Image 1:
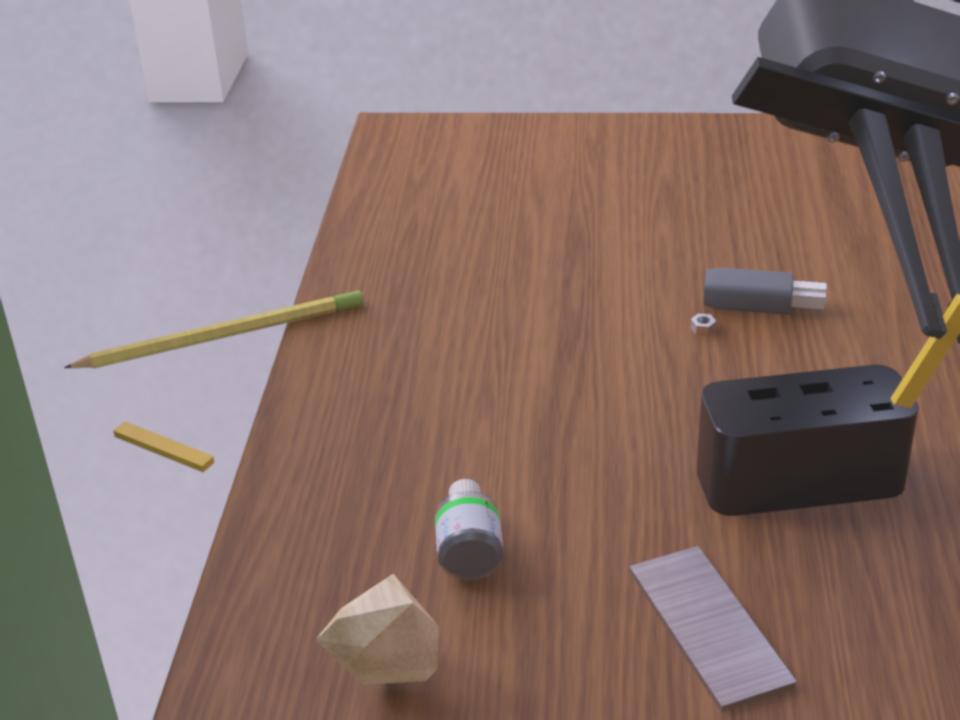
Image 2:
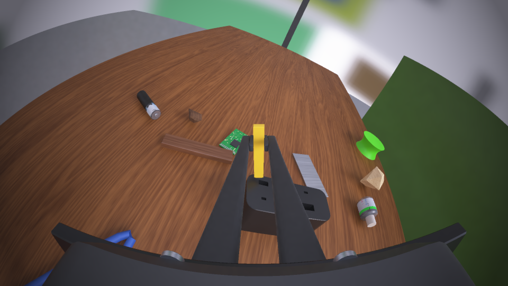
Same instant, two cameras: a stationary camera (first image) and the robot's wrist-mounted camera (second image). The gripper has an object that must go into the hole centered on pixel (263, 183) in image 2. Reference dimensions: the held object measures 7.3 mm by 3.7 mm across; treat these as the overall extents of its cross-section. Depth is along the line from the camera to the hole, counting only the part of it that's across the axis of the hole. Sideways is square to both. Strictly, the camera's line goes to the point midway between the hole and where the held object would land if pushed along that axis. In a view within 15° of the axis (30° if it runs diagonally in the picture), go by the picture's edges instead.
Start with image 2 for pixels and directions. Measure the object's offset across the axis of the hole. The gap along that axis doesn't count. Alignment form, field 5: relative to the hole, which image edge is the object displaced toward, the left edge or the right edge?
Left edge
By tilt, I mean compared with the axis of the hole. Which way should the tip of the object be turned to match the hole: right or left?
Left
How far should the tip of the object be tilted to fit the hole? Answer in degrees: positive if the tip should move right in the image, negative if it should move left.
-20°
